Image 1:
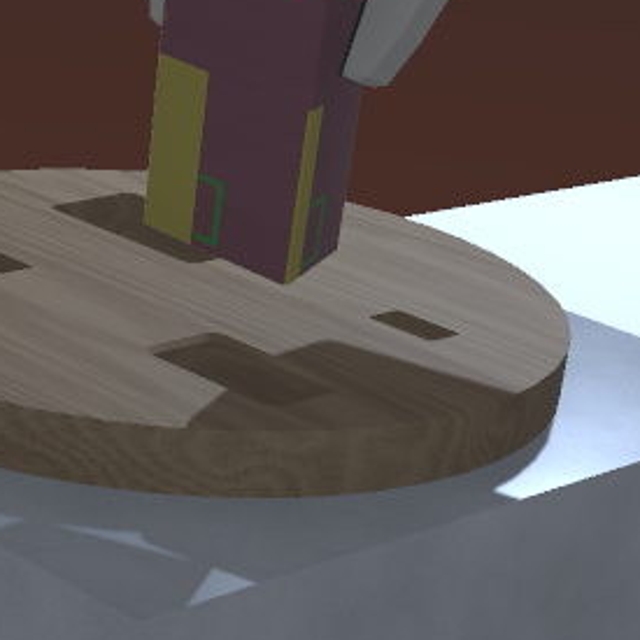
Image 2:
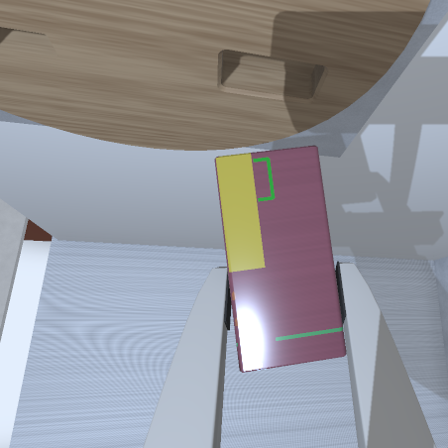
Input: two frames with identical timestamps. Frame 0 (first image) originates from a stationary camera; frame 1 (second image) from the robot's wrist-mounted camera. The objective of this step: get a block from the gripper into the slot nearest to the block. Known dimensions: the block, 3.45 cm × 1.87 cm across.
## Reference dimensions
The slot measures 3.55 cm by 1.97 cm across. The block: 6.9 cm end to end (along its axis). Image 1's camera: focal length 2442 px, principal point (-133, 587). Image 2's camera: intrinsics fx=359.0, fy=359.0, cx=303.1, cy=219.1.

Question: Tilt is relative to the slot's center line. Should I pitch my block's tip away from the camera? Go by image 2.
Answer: Yes.
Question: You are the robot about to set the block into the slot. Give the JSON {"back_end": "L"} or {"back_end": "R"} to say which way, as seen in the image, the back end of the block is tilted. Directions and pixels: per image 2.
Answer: {"back_end": "R"}
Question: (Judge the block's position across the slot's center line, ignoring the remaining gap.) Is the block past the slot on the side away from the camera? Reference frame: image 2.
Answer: Yes
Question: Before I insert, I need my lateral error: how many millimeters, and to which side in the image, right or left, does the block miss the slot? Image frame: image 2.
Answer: 1 mm, left
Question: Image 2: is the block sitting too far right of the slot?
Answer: no
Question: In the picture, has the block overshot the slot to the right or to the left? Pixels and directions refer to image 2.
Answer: It has overshot to the left.
